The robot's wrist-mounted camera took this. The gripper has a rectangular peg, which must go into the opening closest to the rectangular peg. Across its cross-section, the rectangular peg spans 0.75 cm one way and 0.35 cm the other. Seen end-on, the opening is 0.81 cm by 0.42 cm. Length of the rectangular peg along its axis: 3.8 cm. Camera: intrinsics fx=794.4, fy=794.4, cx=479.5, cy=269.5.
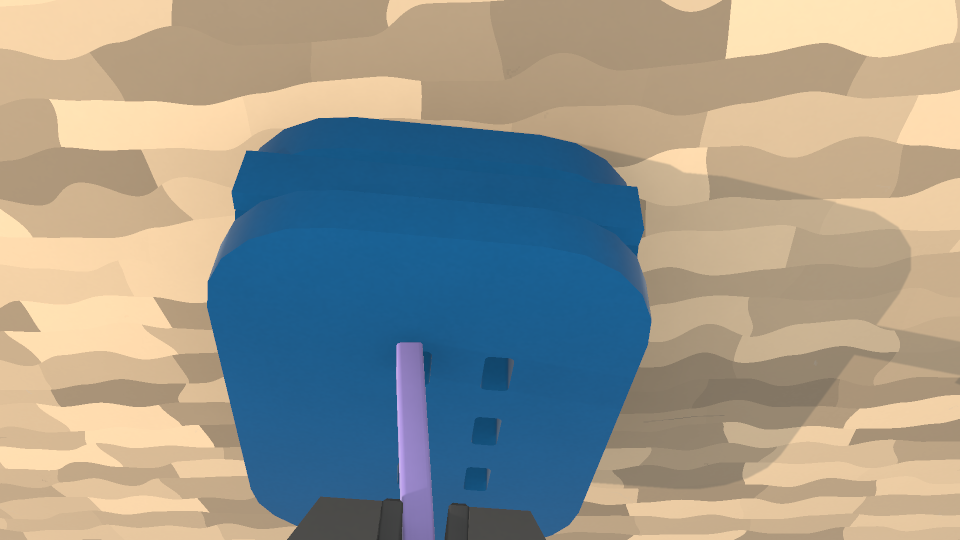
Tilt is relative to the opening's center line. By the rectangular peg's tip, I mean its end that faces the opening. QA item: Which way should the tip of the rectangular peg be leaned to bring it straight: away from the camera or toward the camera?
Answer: The tip should be leaned 4° toward the camera.
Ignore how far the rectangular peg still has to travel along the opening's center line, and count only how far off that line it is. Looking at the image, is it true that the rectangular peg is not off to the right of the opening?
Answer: Yes
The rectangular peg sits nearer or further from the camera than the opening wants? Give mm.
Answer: Nearer, 2.5 mm.
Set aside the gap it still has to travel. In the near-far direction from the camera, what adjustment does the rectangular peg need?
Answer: Move it farther from the camera.
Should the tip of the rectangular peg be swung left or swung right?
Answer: It should be swung right.
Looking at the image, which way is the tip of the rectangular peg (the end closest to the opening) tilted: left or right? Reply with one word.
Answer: left
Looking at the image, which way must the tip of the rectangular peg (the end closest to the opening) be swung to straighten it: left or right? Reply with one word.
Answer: right
